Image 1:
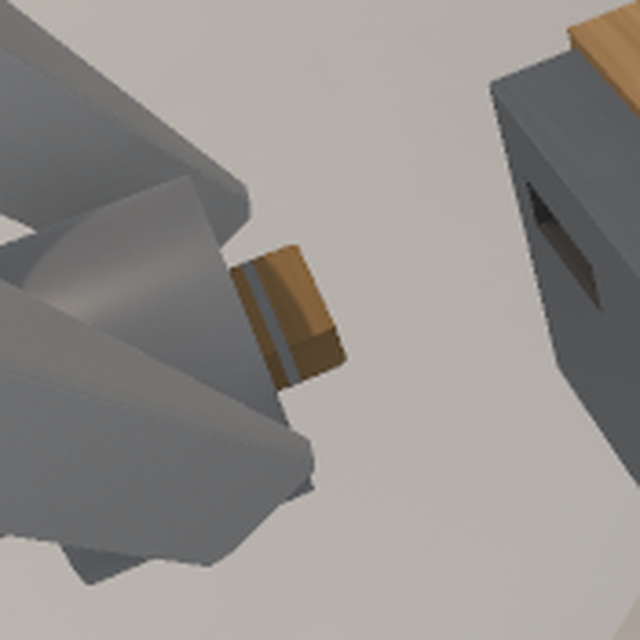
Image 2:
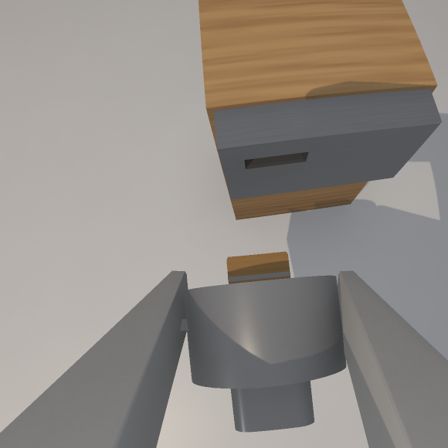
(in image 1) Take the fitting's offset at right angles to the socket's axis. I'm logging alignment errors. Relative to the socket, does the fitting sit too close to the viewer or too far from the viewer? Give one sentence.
It sits too far from the viewer.
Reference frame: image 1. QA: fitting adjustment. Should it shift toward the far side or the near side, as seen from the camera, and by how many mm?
Near side, 8 mm
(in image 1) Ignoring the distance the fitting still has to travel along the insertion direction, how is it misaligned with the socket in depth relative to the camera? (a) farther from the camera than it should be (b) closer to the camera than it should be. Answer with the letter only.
a
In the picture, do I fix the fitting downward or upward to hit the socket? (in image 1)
Fix it downward in the picture.
